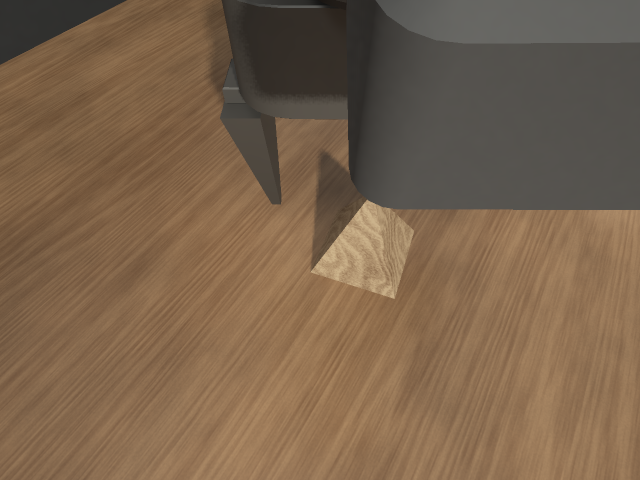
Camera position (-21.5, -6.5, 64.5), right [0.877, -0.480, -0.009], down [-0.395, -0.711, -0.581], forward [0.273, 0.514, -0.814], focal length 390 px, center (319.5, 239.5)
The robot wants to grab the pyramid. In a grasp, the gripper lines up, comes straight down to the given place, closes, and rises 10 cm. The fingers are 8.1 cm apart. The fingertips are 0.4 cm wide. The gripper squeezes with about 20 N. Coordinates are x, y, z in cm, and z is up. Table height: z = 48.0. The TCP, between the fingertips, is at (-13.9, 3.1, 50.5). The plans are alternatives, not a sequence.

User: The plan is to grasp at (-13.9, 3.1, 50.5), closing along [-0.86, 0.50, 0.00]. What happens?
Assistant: It slips out as the fingers close.

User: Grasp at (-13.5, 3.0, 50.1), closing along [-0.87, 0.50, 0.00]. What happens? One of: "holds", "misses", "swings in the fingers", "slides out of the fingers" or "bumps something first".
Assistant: slides out of the fingers
